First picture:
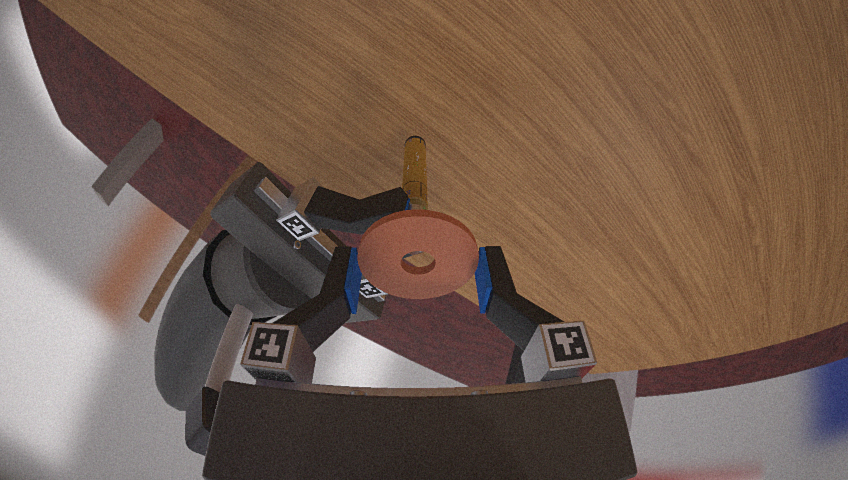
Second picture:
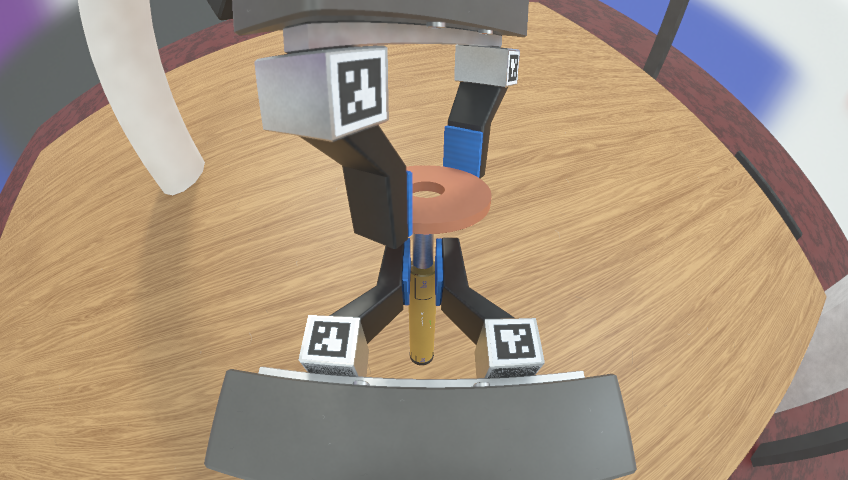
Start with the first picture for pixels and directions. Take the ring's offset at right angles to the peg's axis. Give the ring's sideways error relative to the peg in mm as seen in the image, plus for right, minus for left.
+1.8 mm
